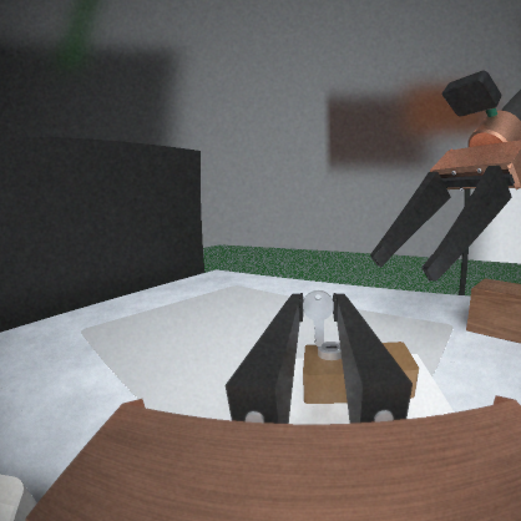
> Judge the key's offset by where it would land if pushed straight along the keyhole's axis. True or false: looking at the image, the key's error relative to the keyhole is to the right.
False
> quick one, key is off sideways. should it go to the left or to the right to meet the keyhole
to the right
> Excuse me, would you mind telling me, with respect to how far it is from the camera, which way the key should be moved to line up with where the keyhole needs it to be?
Farther from the camera
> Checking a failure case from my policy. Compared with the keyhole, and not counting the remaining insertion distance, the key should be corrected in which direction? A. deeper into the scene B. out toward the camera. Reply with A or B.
A
